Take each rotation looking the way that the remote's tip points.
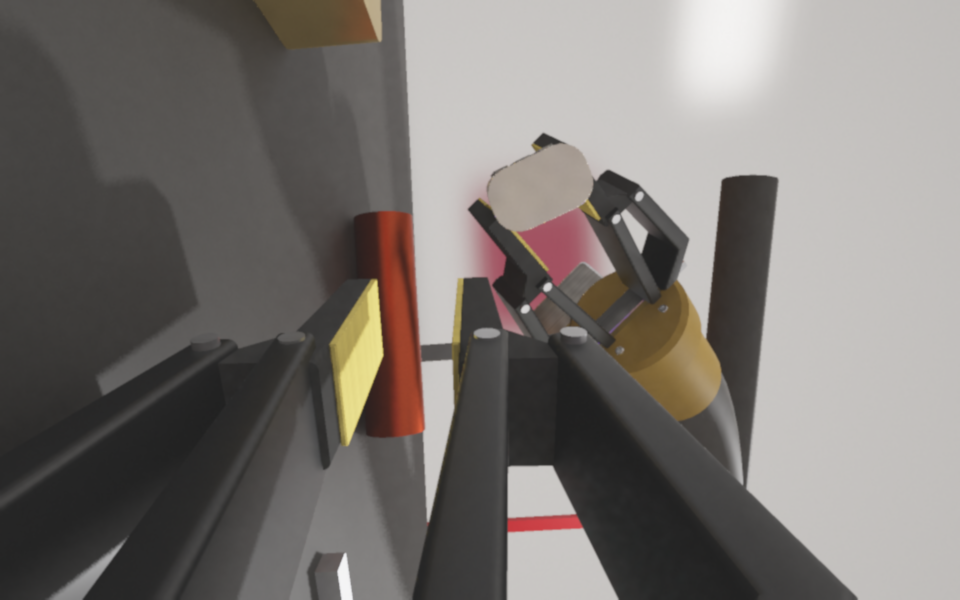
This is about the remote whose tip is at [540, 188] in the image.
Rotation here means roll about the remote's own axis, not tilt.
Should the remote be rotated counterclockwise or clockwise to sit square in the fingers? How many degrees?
20° clockwise
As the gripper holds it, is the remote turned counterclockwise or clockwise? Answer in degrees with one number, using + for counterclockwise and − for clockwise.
+20
